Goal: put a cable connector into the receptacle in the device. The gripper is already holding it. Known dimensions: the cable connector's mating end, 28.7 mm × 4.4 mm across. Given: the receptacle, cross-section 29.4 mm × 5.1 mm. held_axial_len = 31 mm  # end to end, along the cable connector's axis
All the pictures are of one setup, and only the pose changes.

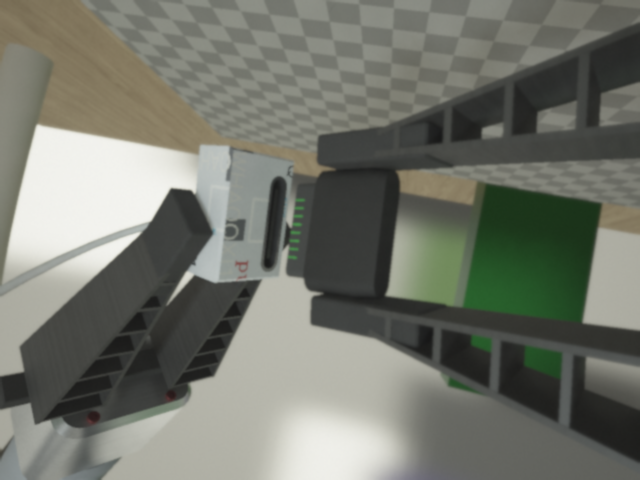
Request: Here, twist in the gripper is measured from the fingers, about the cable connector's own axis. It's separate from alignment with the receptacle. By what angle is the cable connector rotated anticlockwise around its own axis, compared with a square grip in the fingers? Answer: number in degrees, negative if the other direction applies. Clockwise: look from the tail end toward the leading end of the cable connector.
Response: -9
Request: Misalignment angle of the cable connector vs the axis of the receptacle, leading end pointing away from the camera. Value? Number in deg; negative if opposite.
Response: -3
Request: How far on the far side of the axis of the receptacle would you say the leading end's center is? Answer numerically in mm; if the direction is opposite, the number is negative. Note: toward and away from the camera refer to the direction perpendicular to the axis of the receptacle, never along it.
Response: -2.5
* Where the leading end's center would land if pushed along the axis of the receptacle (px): x=268, y=223

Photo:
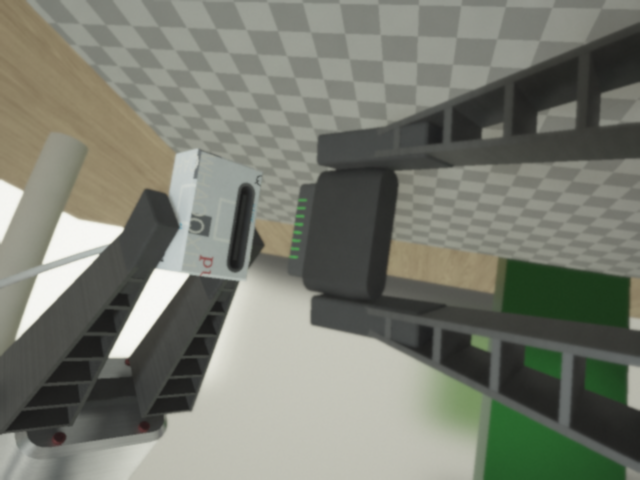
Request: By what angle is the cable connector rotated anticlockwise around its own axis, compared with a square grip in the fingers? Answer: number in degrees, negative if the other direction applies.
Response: -9
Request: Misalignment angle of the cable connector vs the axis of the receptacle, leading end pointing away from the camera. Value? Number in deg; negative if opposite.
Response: -2
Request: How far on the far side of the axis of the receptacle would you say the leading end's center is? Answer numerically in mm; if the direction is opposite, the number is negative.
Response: 2.5
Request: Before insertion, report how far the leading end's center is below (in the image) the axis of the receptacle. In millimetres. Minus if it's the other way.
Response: 0.6
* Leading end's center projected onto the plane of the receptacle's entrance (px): x=247, y=229

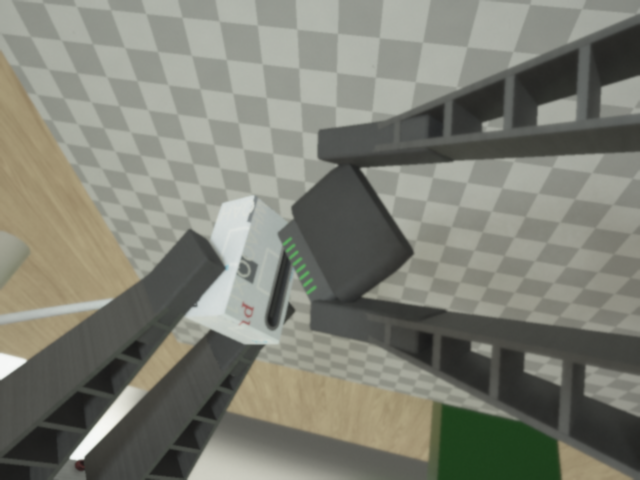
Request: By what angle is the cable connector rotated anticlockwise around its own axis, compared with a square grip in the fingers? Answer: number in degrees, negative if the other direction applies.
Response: -11
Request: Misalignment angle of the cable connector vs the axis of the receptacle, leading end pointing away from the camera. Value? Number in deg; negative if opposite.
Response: -7
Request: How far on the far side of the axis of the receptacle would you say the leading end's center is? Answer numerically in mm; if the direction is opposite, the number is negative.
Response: -6.8
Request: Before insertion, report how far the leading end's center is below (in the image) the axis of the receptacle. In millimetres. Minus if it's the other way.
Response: -3.5
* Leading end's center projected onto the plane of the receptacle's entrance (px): x=265, y=273

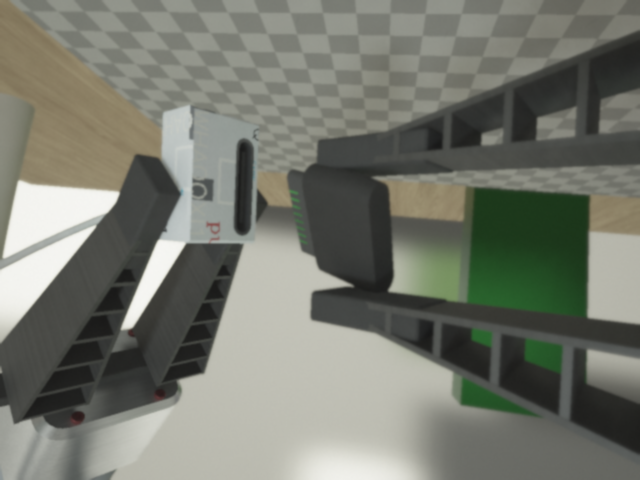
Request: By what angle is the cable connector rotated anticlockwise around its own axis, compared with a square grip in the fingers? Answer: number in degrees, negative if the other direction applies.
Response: 31
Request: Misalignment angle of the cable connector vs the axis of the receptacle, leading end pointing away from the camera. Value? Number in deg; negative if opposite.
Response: 2
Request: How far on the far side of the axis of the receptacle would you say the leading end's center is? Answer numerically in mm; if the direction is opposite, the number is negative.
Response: 4.3
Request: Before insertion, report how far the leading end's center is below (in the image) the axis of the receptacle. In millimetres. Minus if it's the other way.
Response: 8.3
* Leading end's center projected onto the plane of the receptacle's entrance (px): x=254, y=212
